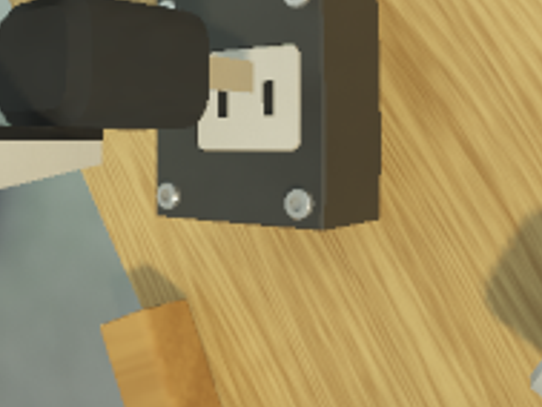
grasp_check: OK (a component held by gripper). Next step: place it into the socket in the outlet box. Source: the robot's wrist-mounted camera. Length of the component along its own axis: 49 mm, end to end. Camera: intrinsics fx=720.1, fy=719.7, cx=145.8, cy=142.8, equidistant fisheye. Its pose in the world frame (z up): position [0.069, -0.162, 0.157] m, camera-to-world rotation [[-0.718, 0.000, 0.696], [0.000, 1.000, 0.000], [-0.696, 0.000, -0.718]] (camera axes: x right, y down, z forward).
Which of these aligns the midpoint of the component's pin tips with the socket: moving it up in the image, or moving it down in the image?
down
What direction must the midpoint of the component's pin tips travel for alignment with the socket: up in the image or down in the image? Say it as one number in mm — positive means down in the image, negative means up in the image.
3.9
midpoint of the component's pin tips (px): (227, 79)
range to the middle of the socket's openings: 16.1 cm
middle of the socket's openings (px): (244, 99)
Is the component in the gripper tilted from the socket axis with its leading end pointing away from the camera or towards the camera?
towards
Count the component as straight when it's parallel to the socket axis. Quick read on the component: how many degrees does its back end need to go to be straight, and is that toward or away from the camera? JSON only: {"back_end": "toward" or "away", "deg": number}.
{"back_end": "toward", "deg": 2.6}
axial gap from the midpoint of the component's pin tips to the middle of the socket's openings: 12.1 mm
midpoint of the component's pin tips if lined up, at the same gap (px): (210, 96)
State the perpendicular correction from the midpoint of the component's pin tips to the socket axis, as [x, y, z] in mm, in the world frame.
[4.5, 3.4, 0.0]
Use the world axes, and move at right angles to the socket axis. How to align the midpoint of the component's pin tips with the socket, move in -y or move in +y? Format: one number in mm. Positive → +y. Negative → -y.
3.4
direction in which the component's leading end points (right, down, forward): [0.73, 0.00, 0.69]
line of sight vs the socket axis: 36.4°
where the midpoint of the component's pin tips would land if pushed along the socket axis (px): (261, 83)
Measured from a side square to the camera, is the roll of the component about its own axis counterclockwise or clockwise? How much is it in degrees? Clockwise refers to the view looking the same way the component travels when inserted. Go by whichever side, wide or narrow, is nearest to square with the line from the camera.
counterclockwise, 7.9°
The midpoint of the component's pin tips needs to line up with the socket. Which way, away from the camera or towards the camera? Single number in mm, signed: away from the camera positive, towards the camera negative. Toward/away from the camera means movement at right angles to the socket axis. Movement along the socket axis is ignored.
4.1
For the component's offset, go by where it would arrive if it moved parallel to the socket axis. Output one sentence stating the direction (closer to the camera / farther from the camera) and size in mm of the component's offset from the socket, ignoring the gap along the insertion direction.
The component is 4.1 mm closer to the camera.
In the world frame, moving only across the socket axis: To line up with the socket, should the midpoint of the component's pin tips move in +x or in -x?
+x
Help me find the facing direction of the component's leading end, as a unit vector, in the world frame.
[-0.05, 0.00, -1.00]
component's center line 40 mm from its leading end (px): (73, 64)
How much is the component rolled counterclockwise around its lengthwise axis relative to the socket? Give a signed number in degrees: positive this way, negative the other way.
0.0
